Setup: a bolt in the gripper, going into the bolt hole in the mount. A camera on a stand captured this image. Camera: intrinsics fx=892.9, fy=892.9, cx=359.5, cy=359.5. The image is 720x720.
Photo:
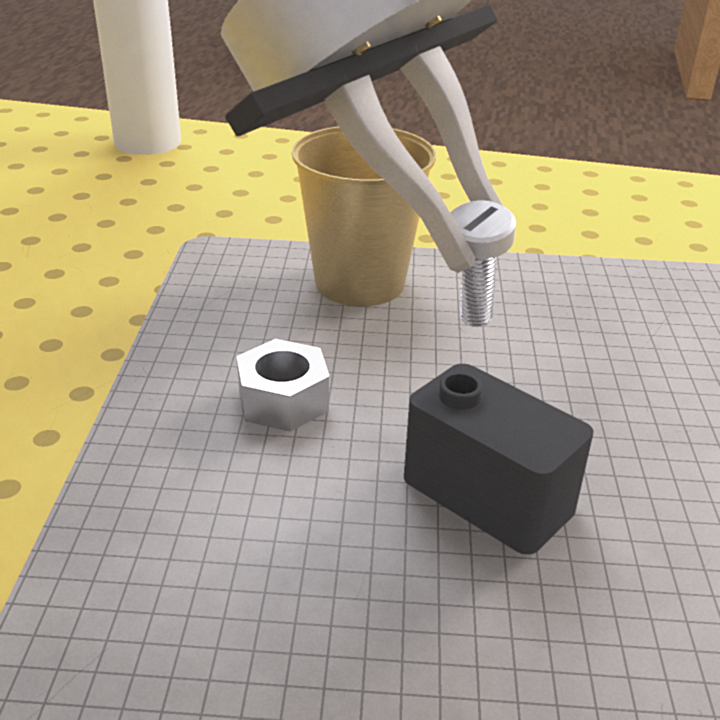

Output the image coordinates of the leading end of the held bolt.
(476, 317)
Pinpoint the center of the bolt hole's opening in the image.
(461, 383)
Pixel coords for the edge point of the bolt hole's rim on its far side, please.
(462, 374)
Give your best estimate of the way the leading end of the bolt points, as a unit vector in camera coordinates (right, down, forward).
[0.06, 0.70, 0.71]
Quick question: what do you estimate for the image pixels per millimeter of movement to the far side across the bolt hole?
1.8
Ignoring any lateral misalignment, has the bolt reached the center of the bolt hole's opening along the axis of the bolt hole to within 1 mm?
no
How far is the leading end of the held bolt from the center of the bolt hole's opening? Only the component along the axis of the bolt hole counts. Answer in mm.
26.6 mm
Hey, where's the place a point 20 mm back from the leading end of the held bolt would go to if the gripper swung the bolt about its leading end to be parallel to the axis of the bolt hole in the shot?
(483, 259)
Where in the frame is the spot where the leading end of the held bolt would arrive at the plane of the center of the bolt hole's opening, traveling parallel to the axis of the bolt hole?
(468, 386)
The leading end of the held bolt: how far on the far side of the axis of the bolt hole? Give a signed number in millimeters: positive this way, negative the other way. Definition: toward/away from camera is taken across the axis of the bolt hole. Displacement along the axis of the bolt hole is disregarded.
-1.2
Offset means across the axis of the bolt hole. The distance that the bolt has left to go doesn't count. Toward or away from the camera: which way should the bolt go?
Away from the camera
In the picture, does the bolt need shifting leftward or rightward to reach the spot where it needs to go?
It needs shifting leftward.
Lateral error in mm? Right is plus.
2.3 mm
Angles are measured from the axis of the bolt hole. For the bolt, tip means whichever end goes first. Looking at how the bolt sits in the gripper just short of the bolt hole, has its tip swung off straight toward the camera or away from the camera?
Its tip has swung 11° away from the camera.
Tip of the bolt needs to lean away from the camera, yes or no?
No
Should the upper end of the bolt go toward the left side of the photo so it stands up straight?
No
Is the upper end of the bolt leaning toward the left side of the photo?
Yes
